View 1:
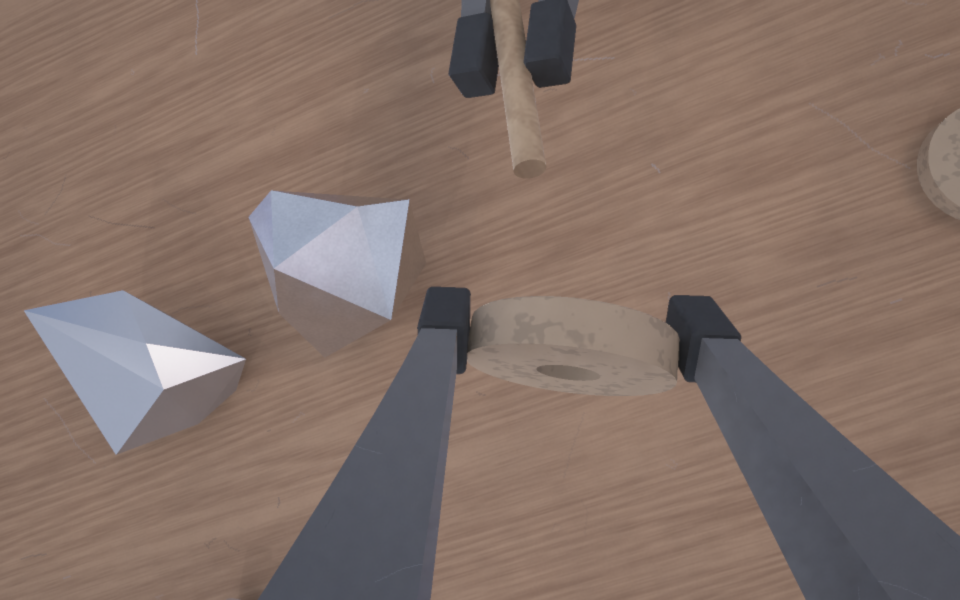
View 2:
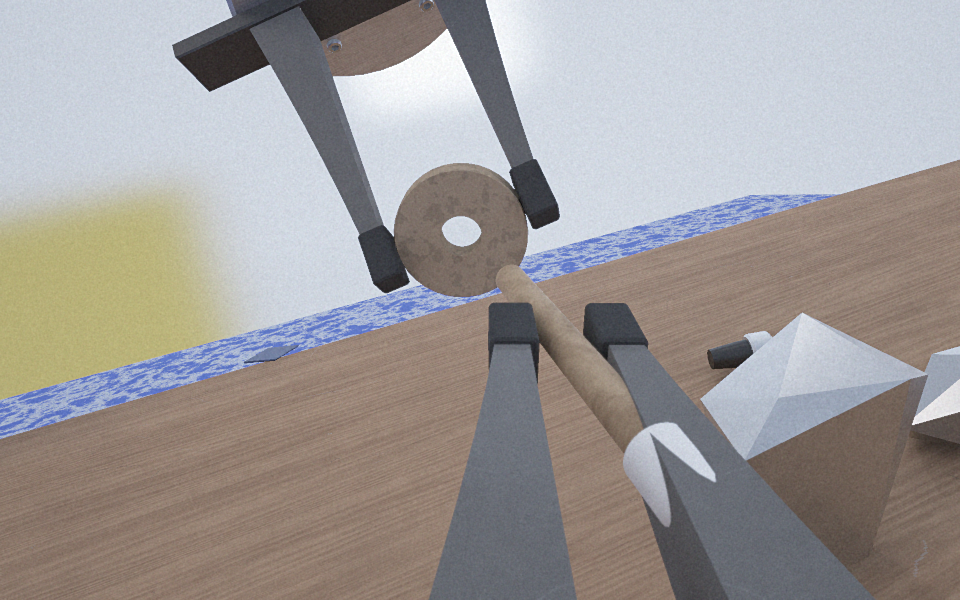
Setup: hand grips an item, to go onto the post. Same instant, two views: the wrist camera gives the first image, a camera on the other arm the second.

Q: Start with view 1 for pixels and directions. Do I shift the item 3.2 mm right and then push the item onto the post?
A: No. That move goes the wrong way. Swing the item's rear end 14.7° right, pivoting on its leading end. Shift the item 3.2 mm left. Then push it straight on.
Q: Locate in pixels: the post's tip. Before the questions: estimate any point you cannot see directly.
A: (529, 169)
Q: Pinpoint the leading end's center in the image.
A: (572, 330)
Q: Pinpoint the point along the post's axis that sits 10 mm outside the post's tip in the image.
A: (536, 213)
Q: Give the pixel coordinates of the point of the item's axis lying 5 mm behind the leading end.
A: (569, 358)
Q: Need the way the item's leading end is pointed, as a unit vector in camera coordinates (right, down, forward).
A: [0.15, -0.94, 0.31]
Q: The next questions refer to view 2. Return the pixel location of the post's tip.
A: (510, 278)
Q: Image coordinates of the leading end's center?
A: (461, 236)
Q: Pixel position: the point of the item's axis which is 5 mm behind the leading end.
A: (461, 230)
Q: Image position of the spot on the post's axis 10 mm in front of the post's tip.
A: (497, 263)
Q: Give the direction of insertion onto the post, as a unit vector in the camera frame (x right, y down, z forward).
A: [0.25, 0.37, -0.89]
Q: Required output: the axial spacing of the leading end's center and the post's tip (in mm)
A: 34.1
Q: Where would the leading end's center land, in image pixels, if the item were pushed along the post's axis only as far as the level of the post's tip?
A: (496, 281)
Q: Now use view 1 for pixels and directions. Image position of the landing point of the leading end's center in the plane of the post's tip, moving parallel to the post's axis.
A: (545, 165)
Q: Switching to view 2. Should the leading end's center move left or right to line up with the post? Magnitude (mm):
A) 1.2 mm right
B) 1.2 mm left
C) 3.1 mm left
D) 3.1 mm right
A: D
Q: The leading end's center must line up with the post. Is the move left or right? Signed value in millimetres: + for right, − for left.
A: 3.1
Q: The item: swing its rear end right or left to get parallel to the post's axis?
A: left
